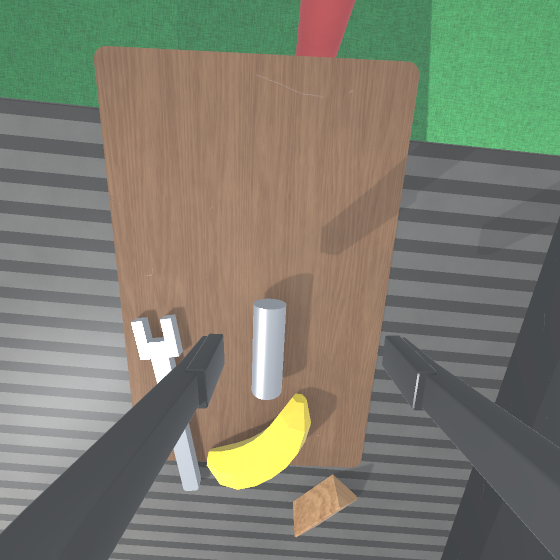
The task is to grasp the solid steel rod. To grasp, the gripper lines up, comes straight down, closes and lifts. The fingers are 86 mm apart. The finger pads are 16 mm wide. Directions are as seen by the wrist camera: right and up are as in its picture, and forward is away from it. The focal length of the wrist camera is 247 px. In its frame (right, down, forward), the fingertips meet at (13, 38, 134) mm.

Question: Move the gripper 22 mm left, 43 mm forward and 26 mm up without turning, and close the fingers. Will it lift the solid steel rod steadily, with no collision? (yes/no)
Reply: yes

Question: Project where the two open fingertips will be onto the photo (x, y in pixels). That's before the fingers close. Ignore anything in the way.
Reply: (207, 296) and (327, 297)
